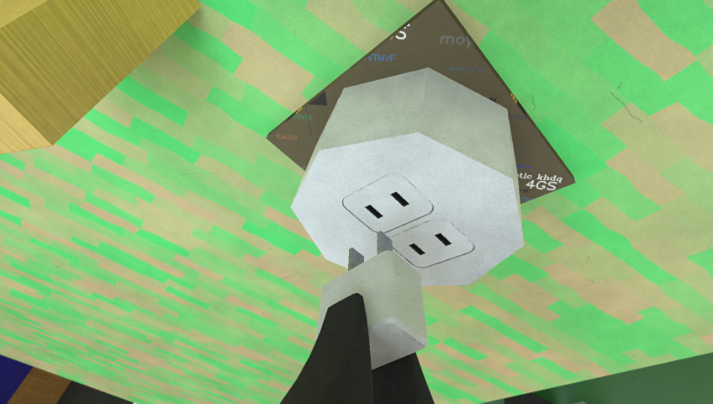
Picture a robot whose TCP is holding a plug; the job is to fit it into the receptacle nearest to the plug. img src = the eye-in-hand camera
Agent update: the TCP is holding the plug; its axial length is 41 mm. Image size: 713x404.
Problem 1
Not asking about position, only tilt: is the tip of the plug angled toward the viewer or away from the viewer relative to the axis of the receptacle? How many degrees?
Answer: away, 7.5 deg
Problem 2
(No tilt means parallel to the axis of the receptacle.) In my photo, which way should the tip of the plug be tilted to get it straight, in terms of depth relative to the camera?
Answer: Toward the camera
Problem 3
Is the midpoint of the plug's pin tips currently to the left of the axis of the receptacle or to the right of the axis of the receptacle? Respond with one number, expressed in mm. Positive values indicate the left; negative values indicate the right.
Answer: 2.9
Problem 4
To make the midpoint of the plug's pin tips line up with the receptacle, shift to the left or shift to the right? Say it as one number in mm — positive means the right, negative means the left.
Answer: 2.9
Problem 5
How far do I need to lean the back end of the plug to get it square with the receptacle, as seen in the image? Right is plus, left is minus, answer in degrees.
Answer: -9.0°
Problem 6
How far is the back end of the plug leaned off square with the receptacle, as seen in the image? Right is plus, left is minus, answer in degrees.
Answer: 9.0°
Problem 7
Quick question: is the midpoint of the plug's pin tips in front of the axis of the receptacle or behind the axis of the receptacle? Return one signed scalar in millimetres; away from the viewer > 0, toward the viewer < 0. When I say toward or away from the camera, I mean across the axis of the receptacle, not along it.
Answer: 2.2
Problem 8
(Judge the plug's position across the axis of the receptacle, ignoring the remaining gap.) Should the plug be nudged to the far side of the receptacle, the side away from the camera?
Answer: No
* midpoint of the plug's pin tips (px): [370, 244]
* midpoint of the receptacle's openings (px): [386, 205]
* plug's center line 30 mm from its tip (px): [370, 318]
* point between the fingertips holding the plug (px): [368, 316]
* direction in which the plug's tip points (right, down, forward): [0.03, -0.65, 0.76]
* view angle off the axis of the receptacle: 47.8 deg
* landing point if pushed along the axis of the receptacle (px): [378, 207]
